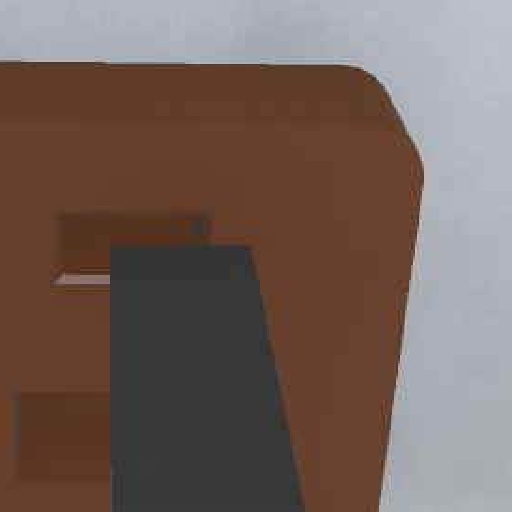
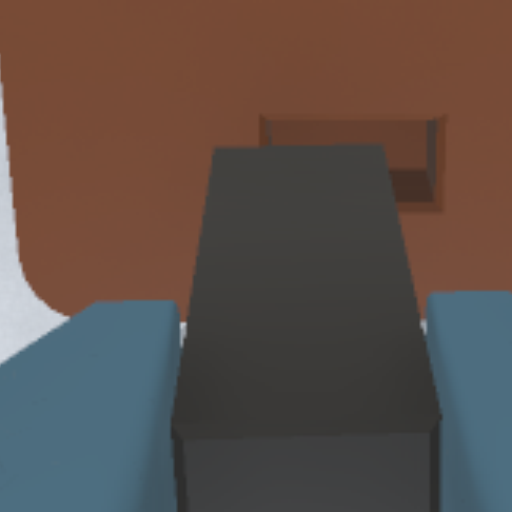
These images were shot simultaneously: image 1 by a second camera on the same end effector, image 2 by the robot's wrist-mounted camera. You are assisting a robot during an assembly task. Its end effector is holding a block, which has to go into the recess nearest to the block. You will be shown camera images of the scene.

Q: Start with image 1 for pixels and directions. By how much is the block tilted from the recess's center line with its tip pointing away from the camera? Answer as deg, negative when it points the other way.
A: +1

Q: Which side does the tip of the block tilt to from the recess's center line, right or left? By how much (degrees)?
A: right, 1°

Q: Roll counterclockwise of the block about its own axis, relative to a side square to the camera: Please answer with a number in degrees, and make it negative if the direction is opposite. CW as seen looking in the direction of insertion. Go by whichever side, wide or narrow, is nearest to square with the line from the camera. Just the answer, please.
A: -6

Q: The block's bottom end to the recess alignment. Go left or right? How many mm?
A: left, 6.6 mm

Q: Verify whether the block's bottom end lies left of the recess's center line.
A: no
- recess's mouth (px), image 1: (132, 248)
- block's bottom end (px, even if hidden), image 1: (179, 269)
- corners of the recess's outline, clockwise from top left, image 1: (62, 217), (204, 218), (201, 279), (62, 278)
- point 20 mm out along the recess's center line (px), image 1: (137, 332)
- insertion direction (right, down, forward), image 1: [-0.01, -0.38, 0.93]
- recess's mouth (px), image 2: (352, 163)
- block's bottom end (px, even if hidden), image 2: (299, 182)
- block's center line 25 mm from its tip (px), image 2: (301, 255)
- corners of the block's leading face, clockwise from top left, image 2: (222, 152), (374, 149), (375, 211), (225, 215)
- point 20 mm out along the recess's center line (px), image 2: (358, 214)
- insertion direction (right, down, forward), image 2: [-0.04, -0.43, 0.90]
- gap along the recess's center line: 6.1 mm
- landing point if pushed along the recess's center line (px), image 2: (299, 167)
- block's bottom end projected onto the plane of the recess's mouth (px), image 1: (176, 246)
